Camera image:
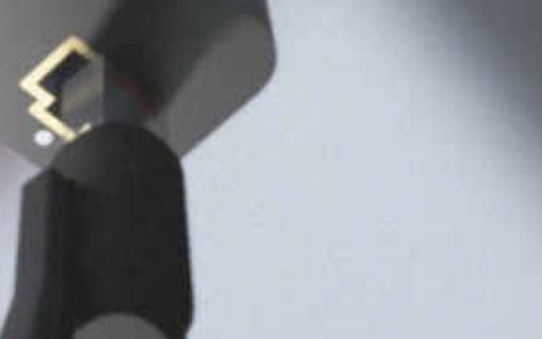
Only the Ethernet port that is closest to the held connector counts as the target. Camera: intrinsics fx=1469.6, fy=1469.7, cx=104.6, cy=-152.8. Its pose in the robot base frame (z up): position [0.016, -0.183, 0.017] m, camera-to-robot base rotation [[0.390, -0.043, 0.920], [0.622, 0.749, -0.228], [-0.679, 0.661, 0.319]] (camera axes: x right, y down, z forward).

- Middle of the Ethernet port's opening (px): (90, 93)
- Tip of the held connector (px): (115, 96)
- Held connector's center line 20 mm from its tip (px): (116, 203)
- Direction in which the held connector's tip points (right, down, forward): [0.00, -0.43, 0.90]
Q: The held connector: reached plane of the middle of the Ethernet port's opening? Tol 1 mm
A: Yes
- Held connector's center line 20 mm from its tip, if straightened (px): (116, 203)
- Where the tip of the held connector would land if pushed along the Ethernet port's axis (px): (115, 95)
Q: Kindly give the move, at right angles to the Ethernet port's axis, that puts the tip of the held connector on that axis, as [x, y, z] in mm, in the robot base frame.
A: [-1.3, -2.0, 1.9]
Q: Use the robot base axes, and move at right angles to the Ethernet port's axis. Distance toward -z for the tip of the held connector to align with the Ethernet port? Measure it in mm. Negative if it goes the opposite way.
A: -1.9
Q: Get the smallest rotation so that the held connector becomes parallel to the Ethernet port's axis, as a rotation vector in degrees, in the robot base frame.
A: [0, 0, 0]
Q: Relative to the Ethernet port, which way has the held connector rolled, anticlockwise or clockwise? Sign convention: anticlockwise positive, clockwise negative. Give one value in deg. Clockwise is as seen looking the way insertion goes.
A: -5
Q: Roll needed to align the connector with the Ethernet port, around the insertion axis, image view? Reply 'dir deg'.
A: ccw 5
